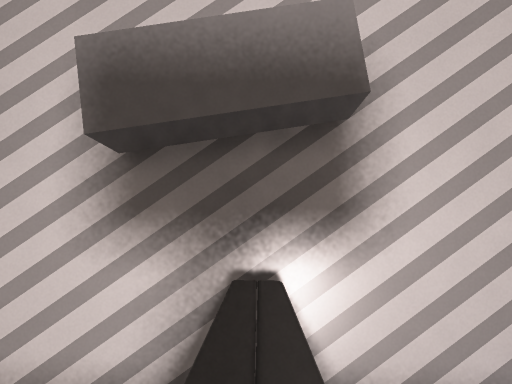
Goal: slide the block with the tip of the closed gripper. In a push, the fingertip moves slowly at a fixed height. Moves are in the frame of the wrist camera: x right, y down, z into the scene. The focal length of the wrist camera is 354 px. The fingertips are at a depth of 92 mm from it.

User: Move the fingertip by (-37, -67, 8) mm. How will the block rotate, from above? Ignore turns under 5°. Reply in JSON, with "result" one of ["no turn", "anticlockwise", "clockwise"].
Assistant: {"result": "clockwise"}

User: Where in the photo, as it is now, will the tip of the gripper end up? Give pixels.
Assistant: (127, 47)

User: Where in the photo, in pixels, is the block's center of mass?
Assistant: (224, 81)
